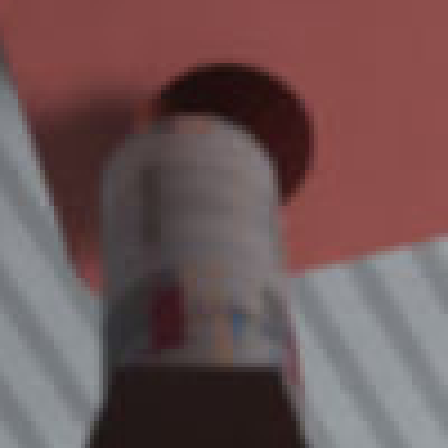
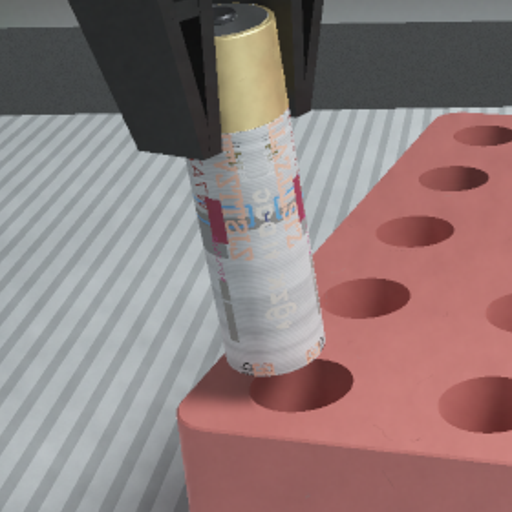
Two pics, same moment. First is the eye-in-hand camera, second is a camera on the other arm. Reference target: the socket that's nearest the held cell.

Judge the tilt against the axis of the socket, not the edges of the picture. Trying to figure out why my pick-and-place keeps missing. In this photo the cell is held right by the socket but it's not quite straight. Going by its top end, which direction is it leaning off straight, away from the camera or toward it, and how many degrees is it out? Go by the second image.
Toward the camera, 5°
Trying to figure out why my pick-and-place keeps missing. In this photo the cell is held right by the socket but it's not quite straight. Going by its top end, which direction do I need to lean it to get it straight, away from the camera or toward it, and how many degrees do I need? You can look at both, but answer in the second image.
Away from the camera, 5°
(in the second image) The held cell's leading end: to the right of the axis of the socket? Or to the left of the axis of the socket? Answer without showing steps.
Left
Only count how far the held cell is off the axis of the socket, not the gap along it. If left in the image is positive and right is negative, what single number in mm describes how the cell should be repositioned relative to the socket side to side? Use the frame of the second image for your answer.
-4.0 mm
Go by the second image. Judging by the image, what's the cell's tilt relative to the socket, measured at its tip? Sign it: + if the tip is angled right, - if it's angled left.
4°
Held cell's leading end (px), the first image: (187, 189)
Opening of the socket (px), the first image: (224, 145)
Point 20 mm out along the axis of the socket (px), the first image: (233, 238)
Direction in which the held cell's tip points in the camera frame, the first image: [-0.04, -0.40, 0.92]
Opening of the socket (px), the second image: (301, 384)
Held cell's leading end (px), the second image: (276, 348)
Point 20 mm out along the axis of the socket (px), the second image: (293, 289)
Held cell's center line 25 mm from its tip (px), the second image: (255, 233)
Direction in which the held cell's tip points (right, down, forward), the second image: [0.04, 0.89, 0.46]
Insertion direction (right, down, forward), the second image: [0.00, 0.93, 0.37]
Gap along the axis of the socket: 7.4 mm
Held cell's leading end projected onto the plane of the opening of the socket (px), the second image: (279, 382)
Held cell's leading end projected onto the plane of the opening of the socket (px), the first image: (185, 156)
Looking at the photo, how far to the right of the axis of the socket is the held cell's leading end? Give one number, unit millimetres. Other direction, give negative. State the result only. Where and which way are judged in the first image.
-4.3
